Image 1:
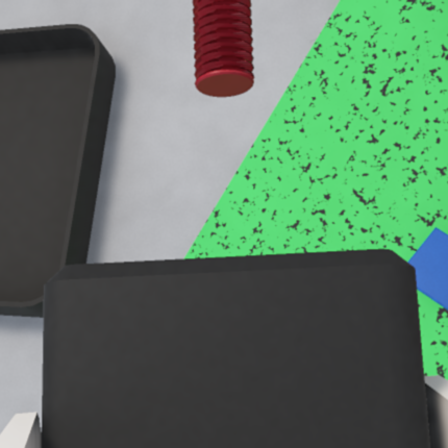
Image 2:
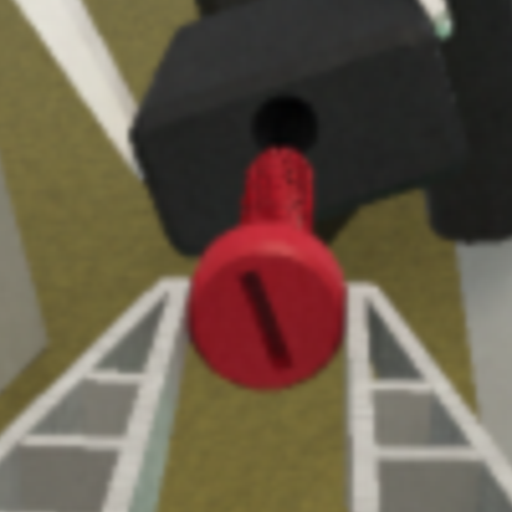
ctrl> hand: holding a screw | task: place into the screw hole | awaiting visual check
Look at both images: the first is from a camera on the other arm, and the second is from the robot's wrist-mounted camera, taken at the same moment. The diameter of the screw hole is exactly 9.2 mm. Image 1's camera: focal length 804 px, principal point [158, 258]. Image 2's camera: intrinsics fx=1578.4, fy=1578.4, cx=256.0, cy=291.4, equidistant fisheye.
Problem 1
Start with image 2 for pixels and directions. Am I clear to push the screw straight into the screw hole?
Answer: Yes. It's lined up and straight, so push it straight in.
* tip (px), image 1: [224, 86]
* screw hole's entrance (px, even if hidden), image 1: [230, 266]
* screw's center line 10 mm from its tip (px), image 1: [222, 16]
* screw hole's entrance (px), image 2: [285, 127]
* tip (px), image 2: [280, 179]
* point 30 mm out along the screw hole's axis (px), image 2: [278, 193]
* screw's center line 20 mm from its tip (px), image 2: [274, 232]
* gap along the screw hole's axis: 24.1 mm
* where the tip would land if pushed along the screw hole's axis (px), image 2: [285, 127]
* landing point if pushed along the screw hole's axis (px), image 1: [230, 266]
